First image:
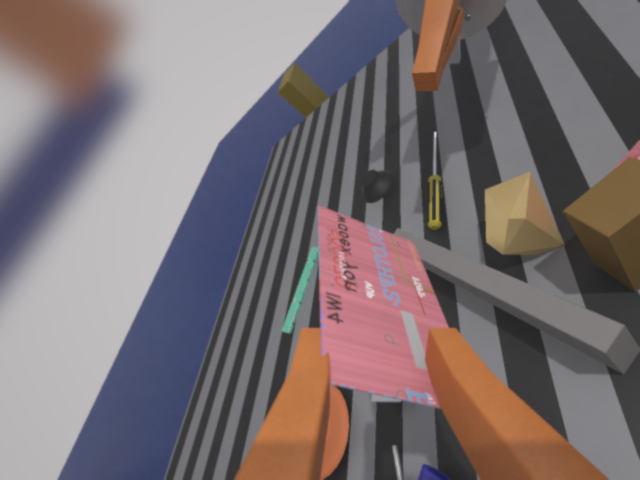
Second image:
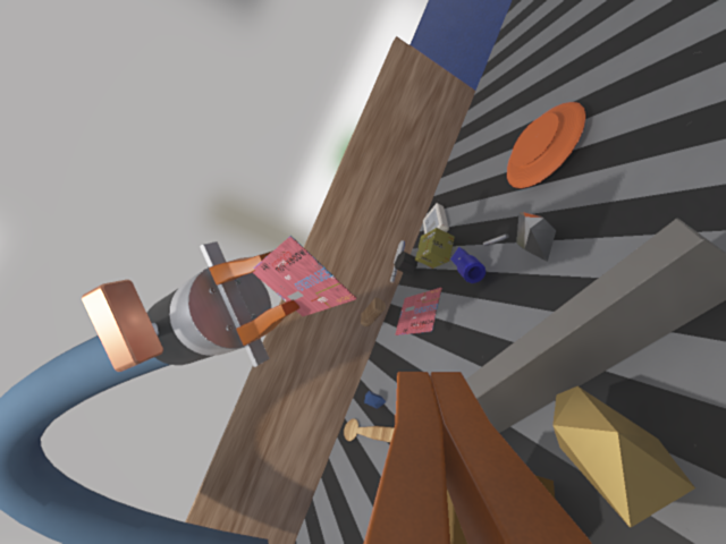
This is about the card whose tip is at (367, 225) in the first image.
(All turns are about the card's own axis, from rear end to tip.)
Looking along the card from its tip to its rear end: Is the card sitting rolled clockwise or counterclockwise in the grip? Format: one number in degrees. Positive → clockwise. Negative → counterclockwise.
-25
